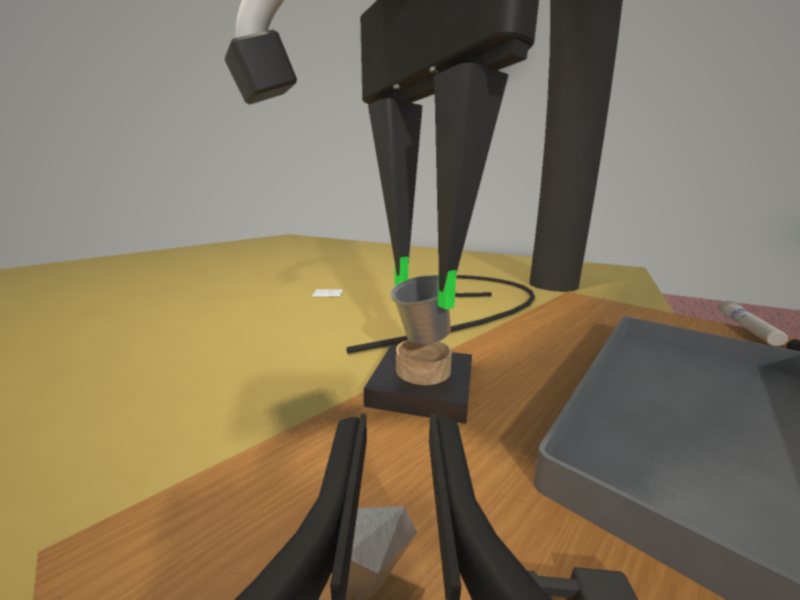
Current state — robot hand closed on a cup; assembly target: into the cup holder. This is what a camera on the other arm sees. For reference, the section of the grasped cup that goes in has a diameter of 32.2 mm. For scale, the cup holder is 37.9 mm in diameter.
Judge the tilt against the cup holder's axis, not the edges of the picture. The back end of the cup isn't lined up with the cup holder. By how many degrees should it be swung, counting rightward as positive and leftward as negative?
+11°
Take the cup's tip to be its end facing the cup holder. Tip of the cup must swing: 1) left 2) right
1
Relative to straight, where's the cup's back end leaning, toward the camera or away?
It's leaning toward the camera.
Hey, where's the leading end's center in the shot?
(428, 331)
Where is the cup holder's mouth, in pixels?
(423, 349)
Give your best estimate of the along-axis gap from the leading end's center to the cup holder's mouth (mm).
15.6
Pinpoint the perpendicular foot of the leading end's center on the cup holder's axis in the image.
(424, 330)
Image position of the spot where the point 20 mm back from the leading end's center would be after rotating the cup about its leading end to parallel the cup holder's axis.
(429, 304)
